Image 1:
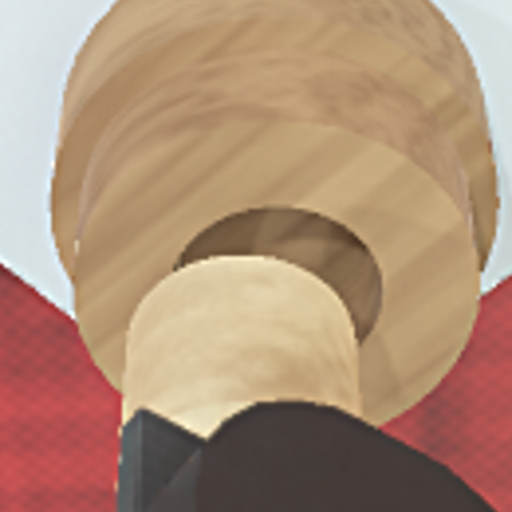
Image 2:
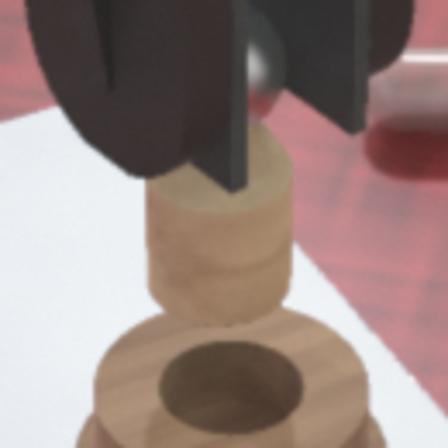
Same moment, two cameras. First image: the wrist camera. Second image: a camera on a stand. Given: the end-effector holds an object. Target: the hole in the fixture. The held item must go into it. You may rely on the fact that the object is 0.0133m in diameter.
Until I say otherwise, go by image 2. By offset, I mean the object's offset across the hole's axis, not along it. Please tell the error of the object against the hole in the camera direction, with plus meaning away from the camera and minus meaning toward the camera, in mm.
+3.8 mm

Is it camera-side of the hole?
No.

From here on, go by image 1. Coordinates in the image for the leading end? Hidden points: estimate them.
(241, 342)

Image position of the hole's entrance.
(275, 295)

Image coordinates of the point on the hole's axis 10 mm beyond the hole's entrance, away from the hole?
(277, 397)

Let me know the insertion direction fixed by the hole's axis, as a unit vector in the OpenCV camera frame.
[0.00, -0.65, 0.76]

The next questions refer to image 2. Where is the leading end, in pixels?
(219, 284)

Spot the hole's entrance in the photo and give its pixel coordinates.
(231, 386)

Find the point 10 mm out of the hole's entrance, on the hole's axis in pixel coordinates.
(231, 302)

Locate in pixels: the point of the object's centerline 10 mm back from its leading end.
(218, 197)

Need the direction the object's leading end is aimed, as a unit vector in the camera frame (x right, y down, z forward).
[-0.02, 0.76, 0.65]

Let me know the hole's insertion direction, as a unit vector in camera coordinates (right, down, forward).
[-0.02, 0.76, 0.65]

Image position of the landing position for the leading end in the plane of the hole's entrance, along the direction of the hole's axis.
(219, 360)

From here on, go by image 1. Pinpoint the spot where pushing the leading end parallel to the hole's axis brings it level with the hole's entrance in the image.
(241, 252)

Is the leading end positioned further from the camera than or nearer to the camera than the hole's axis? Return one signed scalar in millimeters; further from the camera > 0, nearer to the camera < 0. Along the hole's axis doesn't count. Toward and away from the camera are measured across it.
-3.4
